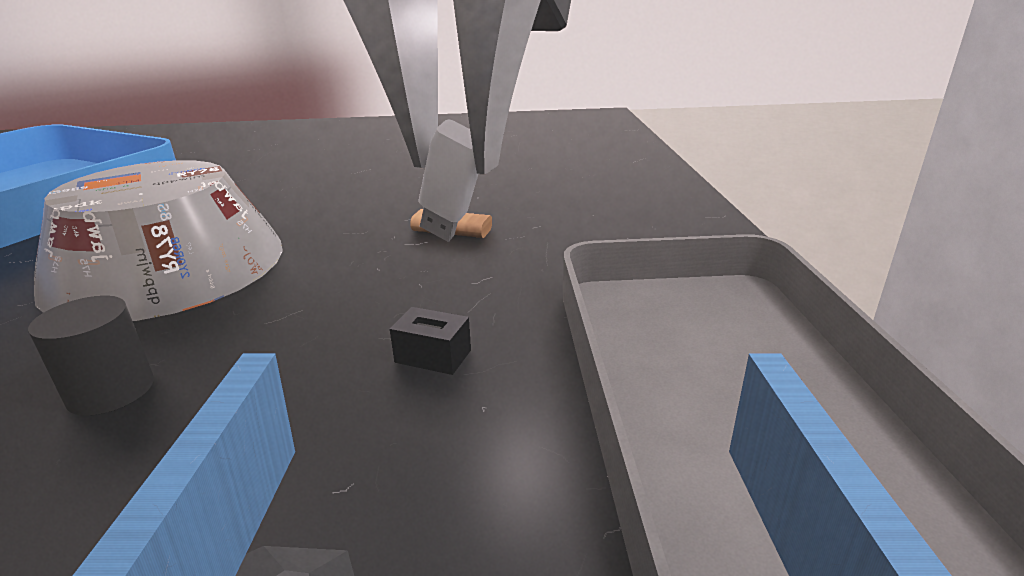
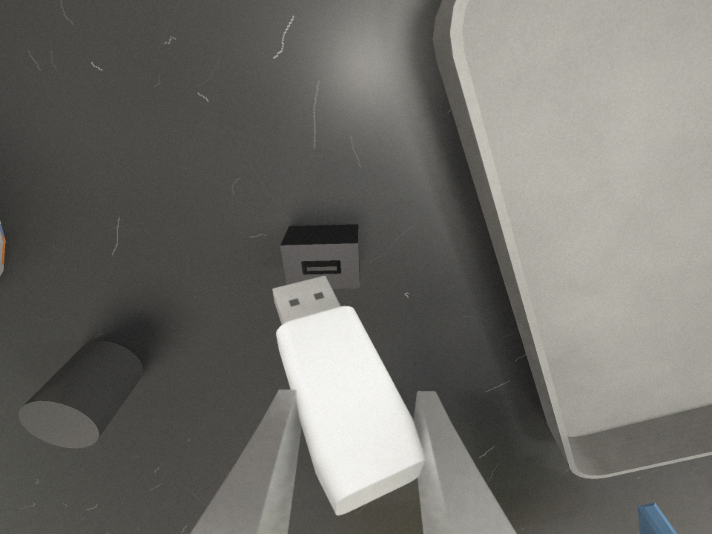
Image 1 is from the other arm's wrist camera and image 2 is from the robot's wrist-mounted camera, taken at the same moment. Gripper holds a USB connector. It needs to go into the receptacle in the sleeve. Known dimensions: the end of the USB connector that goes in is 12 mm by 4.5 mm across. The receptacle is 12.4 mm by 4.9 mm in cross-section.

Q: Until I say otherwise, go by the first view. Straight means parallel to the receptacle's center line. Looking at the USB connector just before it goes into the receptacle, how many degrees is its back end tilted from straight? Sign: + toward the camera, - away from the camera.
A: +23°

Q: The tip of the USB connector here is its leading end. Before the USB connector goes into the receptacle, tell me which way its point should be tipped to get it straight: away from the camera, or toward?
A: Toward

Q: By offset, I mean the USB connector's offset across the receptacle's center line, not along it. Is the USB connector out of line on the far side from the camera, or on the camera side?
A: On the far side from the camera, 11 mm.

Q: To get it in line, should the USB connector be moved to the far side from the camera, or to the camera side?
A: To the camera side, 11 mm.

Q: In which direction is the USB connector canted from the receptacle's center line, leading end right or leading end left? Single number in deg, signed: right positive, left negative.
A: -13

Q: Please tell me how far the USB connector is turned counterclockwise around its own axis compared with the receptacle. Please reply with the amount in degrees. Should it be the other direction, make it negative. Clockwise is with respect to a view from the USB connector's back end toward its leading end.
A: -2

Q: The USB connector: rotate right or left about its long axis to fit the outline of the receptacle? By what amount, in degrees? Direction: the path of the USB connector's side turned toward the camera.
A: right, 2°
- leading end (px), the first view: (436, 231)
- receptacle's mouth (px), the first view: (429, 322)
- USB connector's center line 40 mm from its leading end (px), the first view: (459, 140)
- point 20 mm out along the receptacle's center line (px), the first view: (424, 273)
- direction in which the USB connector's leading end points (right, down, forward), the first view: [-0.27, 0.63, 0.73]
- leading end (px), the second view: (299, 288)
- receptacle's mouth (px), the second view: (321, 267)
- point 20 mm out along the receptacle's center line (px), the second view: (313, 304)
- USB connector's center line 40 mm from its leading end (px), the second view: (375, 471)
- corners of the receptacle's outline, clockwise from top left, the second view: (300, 261), (340, 260), (341, 273), (302, 274)
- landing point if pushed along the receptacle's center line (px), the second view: (315, 231)
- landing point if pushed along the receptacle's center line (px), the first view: (443, 305)

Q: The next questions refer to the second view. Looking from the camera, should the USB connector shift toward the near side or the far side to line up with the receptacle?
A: Far side

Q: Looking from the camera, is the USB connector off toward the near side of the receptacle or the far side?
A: Near side
